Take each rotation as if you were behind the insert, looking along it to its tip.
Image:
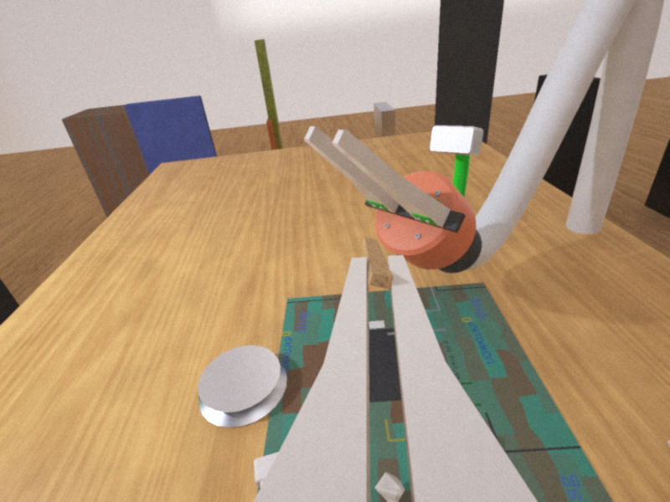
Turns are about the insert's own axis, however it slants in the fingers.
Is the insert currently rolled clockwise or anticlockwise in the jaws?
clockwise
